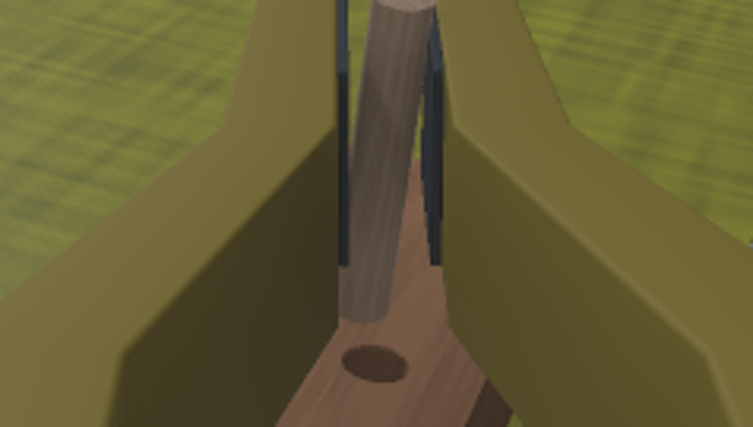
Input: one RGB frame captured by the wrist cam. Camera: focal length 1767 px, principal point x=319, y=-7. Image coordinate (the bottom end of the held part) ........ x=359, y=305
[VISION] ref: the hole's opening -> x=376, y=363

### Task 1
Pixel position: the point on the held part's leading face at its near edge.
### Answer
x=356, y=323
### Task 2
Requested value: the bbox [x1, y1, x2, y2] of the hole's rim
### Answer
[343, 345, 409, 381]
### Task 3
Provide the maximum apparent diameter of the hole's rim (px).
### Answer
67 px
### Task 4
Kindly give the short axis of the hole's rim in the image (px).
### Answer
35 px
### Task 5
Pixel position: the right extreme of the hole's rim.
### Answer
x=409, y=368
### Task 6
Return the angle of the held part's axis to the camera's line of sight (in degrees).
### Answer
53.9 deg
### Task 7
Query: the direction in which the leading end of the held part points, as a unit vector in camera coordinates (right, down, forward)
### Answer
[-0.11, 0.89, 0.44]
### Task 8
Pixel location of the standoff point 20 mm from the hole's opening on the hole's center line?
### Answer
x=399, y=187
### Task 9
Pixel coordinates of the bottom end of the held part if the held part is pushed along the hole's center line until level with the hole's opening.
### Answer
x=352, y=361
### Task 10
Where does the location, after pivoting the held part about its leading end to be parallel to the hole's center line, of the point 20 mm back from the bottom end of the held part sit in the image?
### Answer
x=382, y=125
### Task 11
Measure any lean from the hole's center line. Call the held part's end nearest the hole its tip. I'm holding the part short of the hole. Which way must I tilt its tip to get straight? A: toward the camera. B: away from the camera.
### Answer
A
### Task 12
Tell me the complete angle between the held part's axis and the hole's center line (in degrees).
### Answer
7.0 deg
